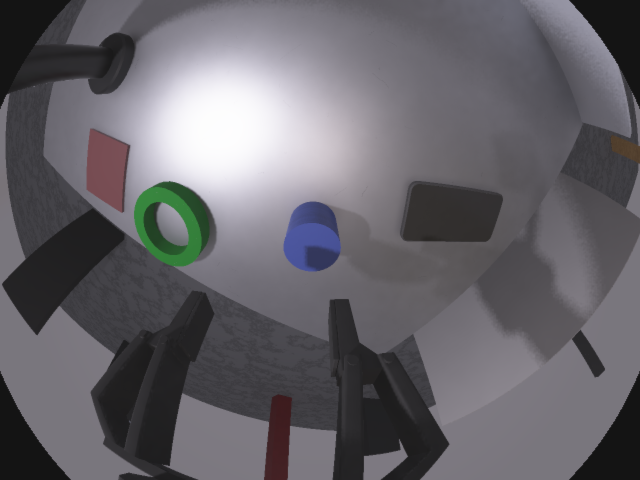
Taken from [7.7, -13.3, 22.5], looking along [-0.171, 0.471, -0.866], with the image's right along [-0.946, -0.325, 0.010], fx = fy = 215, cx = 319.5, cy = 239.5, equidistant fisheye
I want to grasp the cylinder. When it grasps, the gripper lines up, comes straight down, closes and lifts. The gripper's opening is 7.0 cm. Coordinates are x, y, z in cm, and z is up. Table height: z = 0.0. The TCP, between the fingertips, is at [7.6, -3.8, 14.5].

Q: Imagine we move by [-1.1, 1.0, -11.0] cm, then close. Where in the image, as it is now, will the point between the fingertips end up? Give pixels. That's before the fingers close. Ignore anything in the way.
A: [296, 234]

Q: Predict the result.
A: A finger hits the cylinder on the way in.
